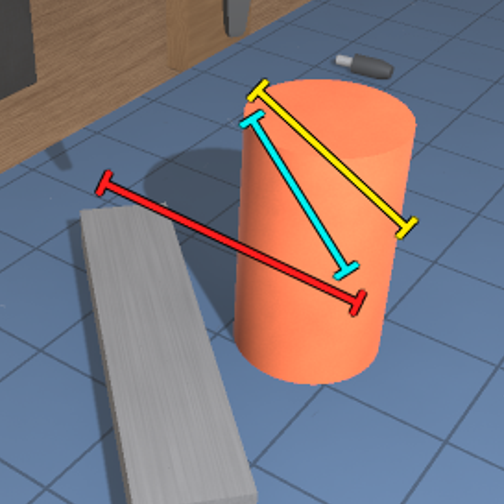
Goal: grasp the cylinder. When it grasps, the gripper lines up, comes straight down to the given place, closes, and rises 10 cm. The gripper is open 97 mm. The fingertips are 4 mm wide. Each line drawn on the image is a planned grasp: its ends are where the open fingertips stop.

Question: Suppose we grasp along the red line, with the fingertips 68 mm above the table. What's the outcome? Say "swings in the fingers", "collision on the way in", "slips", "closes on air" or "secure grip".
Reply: closes on air
